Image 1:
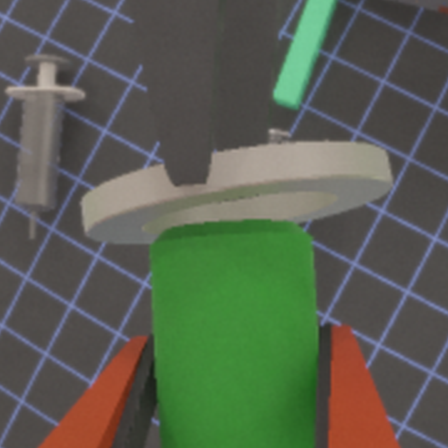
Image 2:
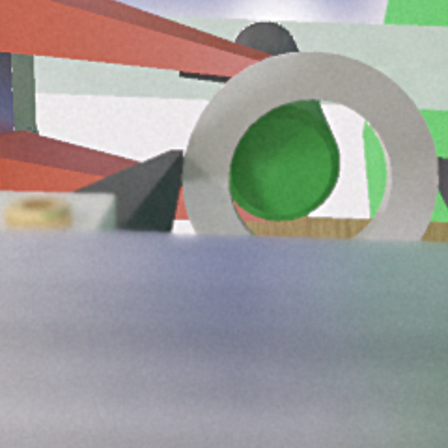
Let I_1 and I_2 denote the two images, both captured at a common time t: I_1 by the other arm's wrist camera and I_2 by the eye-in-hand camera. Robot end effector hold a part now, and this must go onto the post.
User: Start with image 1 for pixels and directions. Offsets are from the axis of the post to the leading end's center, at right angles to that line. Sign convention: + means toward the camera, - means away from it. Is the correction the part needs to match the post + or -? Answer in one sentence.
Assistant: The correction is +.
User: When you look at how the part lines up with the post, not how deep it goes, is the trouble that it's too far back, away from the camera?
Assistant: Yes
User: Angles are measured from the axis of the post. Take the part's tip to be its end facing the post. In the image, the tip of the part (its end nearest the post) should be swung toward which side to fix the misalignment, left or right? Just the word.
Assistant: left
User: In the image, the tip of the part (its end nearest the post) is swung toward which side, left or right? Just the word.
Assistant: right
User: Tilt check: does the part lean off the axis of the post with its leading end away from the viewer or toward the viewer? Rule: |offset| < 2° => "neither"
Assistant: neither
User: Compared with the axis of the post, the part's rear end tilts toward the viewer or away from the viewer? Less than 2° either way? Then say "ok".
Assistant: ok
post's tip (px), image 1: (229, 228)
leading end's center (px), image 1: (240, 214)
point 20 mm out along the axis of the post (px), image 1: (222, 88)
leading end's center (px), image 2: (307, 176)
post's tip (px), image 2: (280, 167)
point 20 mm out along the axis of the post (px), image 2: (285, 201)
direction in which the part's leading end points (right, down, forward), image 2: [0.02, -0.17, 0.99]
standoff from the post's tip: 2.4 mm
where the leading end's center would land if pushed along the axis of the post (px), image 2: (306, 172)
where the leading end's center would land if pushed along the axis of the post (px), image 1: (240, 231)
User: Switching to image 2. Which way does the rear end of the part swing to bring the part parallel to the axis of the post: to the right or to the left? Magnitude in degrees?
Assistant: 1° left
